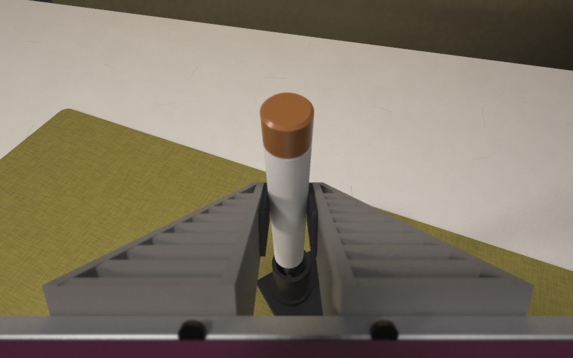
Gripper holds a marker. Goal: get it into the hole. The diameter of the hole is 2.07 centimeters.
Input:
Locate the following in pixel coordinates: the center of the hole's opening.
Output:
(291, 262)
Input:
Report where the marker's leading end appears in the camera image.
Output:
(289, 276)
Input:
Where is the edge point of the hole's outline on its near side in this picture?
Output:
(291, 277)
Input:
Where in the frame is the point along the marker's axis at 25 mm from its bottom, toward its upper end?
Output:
(289, 261)
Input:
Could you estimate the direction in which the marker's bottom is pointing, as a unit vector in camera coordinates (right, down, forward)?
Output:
[0.01, 0.56, 0.83]
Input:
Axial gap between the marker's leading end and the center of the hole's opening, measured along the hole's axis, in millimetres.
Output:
9 mm
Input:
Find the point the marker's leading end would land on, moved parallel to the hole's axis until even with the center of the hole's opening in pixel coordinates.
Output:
(289, 281)
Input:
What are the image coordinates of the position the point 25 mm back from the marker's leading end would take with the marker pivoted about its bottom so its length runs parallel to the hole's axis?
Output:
(289, 258)
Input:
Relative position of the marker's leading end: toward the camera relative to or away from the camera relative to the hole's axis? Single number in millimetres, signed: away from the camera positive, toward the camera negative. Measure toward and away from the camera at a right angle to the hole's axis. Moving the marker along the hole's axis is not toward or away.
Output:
-13
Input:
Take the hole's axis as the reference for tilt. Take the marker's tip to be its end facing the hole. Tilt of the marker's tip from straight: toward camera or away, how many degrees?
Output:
Away, 4°
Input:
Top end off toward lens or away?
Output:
toward
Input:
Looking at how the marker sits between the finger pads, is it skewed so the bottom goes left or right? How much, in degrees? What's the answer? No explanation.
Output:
0°
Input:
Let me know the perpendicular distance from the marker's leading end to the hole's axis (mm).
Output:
14
